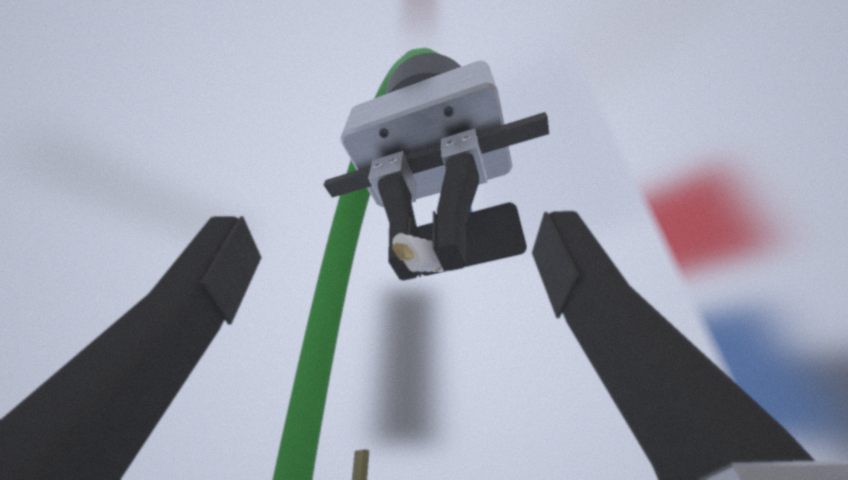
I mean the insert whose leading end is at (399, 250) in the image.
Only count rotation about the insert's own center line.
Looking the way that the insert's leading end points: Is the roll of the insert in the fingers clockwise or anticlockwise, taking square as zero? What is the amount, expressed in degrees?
clockwise, 24.9 degrees

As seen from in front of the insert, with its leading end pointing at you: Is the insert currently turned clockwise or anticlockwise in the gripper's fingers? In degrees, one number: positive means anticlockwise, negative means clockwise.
24.9

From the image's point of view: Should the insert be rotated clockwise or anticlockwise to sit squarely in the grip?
clockwise

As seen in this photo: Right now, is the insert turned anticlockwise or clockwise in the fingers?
anticlockwise
